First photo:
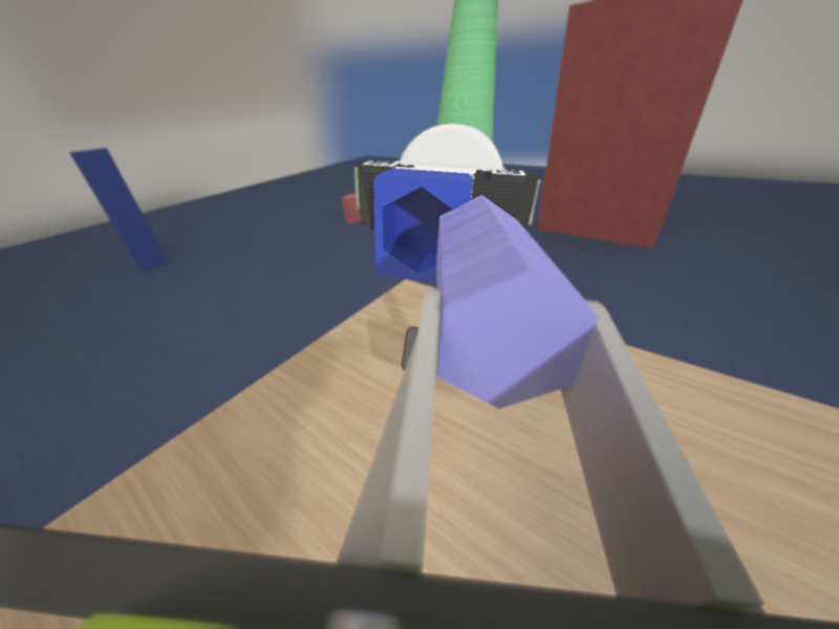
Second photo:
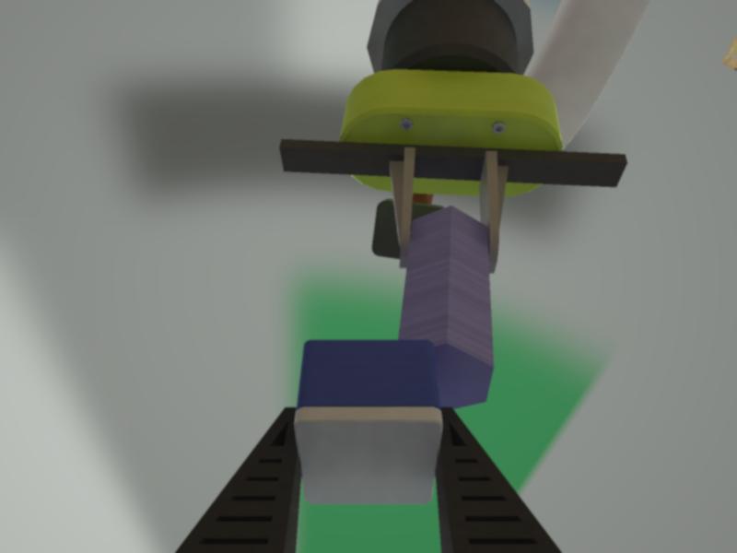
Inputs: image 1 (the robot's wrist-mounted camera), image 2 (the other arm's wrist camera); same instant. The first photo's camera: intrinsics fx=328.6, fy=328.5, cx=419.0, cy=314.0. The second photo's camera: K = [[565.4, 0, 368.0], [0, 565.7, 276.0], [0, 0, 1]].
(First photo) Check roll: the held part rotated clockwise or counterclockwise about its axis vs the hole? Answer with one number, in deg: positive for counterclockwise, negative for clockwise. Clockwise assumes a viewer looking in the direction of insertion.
0

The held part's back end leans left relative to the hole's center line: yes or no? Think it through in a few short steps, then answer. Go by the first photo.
Leading end at (475, 240)
50 mm back along its center line: (499, 311)
If it were straight, that would be at (469, 309)
The difference has a component of 28.9 px right
At about 4.67 px/mm, that's 28.9 / 4.67 = 6.2 mm
Its back end leans asin(6.2 / 50) = 7° that way, so its leading end points left
Answer: No
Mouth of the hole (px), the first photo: (419, 232)
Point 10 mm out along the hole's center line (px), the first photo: (414, 241)
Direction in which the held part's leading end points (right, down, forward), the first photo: [0.04, -0.50, 0.87]
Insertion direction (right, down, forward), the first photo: [0.17, -0.49, 0.85]
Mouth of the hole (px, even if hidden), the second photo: (368, 386)
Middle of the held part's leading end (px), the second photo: (442, 380)
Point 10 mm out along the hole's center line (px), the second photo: (368, 357)
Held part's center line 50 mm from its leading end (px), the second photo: (446, 264)
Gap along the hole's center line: 1.8 mm
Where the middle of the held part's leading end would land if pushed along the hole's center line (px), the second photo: (442, 385)
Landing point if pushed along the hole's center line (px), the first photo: (475, 238)

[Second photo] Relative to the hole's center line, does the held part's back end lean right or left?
Right

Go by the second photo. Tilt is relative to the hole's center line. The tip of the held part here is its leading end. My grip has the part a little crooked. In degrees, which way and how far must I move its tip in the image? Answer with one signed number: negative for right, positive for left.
-7°
